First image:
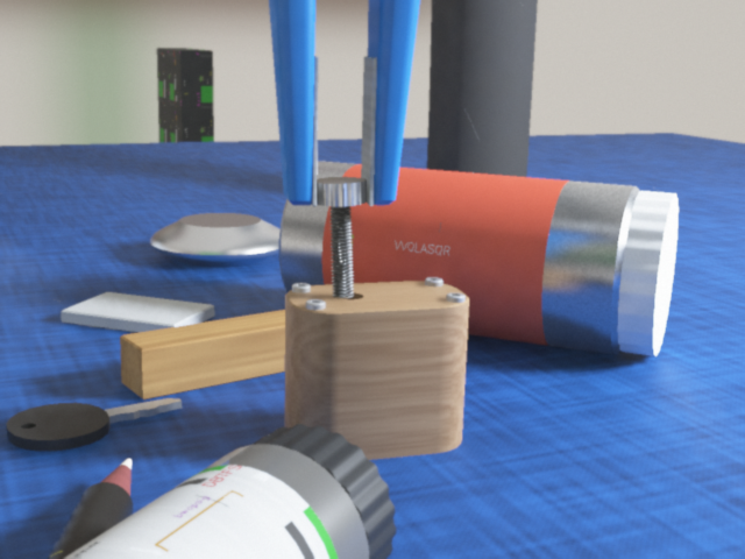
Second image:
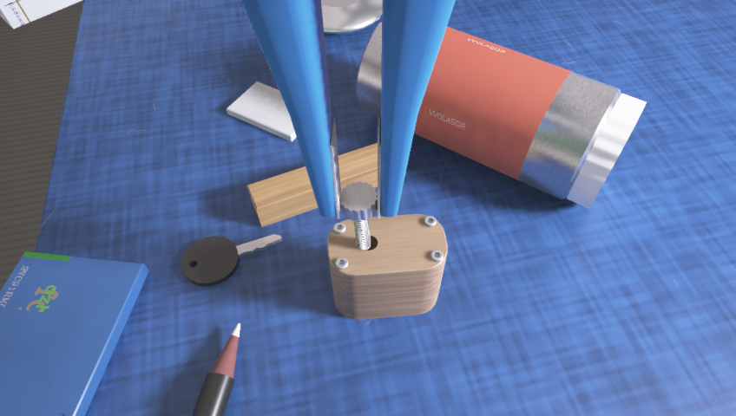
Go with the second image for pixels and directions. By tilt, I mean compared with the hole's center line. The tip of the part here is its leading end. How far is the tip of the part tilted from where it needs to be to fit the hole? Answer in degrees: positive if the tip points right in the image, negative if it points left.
+2.6°
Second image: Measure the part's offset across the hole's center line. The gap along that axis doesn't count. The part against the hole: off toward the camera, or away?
toward the camera
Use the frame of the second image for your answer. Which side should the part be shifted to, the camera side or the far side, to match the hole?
The far side, 1 mm.
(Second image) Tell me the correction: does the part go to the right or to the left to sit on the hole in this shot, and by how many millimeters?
To the right, 2 millimeters
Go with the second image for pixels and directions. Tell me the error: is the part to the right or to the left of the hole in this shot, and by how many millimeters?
To the left, 2 millimeters
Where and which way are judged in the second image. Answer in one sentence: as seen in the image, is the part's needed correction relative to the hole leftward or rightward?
Its needed correction is rightward.
